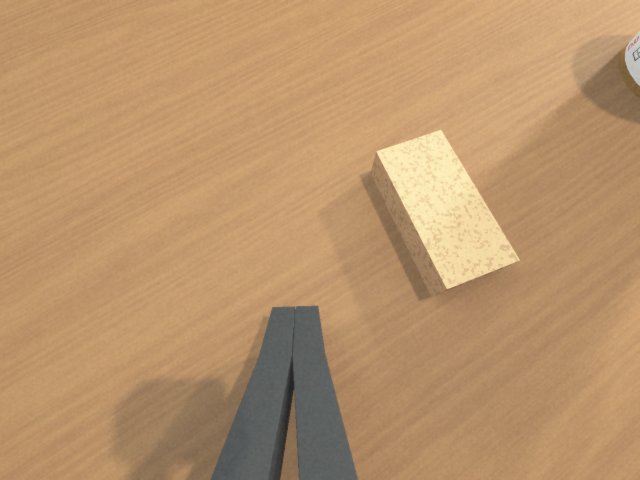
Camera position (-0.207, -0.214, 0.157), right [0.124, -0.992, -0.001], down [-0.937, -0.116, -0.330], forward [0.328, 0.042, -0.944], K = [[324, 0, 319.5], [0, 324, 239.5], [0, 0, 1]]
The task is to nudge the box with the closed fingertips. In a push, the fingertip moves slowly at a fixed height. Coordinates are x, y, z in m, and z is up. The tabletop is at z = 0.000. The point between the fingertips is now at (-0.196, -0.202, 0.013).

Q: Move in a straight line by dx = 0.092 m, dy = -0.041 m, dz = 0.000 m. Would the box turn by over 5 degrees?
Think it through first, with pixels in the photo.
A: The push goes from (296, 320) to (400, 150).
In the photo, it goes mostly up.
The center of mass is at (436, 211).
The push's line passes left of the center of mass.
Pushing up, left of the center of mass, turns it clockwise.
Answer: Yes
